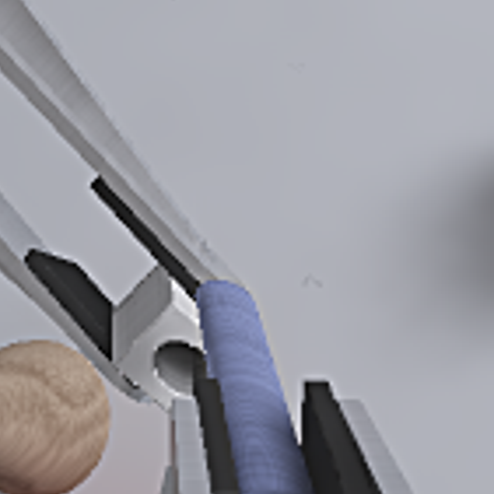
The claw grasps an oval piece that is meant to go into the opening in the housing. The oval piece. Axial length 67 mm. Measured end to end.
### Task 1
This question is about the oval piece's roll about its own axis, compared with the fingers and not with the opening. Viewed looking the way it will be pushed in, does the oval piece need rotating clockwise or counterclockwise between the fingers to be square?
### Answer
counterclockwise
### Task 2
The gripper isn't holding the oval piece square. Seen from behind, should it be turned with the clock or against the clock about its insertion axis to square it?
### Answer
It should be turned against the clock.
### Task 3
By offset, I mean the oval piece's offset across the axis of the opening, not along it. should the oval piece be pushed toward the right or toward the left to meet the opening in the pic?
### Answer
toward the left
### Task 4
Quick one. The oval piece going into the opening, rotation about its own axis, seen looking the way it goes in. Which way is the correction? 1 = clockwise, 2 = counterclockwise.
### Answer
1
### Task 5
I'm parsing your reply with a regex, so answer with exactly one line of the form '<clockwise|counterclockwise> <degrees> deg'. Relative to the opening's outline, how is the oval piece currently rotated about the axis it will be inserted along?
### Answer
counterclockwise 17 deg
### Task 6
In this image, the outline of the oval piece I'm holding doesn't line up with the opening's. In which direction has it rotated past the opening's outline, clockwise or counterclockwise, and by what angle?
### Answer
Counterclockwise, 17°.
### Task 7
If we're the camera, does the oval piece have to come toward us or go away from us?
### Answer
away from us
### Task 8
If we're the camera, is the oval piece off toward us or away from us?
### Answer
toward us
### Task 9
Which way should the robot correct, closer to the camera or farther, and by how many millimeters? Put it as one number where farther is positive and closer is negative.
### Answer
+11 mm
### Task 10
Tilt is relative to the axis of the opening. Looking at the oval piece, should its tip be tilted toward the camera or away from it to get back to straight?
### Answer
toward
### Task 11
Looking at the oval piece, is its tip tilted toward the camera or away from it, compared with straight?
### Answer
away
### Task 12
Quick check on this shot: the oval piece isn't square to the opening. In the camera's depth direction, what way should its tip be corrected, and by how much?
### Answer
Toward the camera, 2°
